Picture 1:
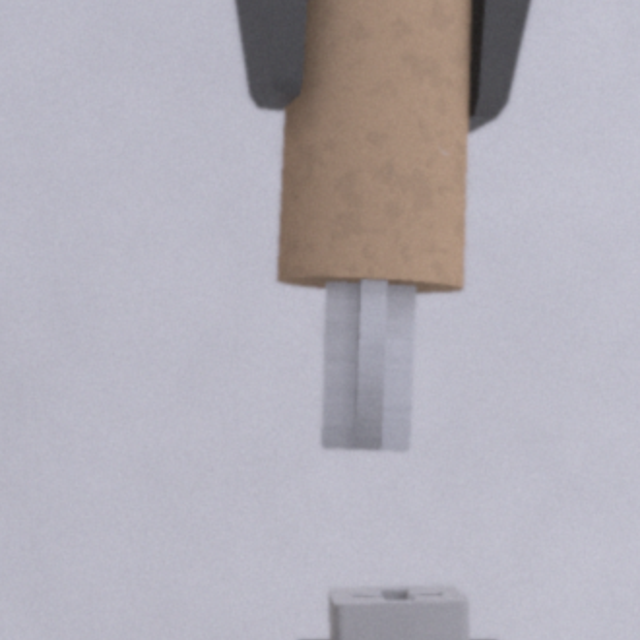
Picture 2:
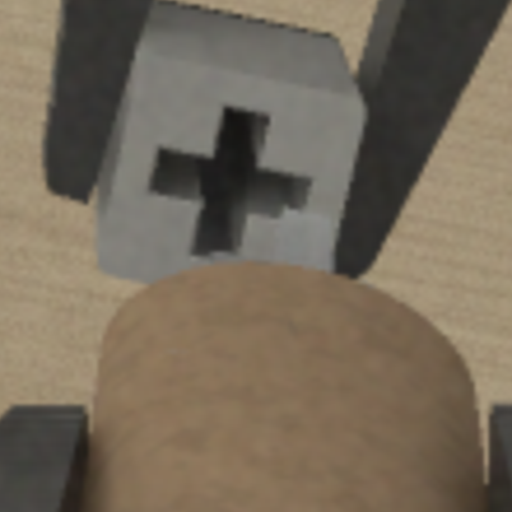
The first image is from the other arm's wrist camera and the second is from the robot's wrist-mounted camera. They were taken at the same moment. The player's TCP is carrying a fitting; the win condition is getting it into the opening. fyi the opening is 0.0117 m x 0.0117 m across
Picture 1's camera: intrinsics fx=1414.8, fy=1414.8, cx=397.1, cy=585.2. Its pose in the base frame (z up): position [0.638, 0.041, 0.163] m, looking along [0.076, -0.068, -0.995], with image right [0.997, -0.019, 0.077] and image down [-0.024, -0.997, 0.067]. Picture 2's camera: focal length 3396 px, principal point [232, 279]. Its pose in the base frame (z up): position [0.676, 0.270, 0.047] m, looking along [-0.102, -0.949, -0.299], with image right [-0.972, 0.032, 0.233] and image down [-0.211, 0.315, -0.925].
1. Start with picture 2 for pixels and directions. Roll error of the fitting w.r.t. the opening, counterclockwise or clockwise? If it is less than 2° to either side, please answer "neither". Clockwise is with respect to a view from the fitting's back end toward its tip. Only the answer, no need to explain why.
neither
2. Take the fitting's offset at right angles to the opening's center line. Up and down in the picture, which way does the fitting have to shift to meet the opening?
Up
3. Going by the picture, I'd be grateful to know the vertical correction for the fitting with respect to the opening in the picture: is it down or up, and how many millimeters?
Up, 3 mm
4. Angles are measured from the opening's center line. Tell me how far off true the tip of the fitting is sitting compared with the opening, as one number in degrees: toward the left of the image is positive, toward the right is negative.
-3°
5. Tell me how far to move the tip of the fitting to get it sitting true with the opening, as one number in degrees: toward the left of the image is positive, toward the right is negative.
3°
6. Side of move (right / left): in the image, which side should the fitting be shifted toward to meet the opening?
Left
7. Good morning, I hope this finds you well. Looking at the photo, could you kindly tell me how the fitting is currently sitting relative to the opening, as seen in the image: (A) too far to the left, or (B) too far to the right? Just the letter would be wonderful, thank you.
B
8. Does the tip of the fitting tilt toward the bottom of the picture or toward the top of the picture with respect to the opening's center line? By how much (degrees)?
1° up
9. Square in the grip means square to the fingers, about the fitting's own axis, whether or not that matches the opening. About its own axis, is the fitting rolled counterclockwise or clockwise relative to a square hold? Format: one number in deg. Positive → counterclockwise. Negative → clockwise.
-13
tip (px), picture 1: [365, 450]
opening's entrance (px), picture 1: [396, 594]
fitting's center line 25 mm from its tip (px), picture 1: [371, 256]
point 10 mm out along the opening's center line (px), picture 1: [395, 518]
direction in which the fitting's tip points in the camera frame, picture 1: [-0.04, 1.00, 0.09]
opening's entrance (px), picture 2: [230, 187]
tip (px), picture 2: [288, 288]
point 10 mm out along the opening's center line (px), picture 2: [236, 220]
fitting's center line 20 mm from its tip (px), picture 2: [288, 376]
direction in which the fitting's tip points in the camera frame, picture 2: [0.01, -0.28, 0.96]
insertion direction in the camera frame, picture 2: [-0.04, -0.26, 0.96]
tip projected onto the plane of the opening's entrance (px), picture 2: [273, 220]
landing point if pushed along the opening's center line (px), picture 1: [367, 593]
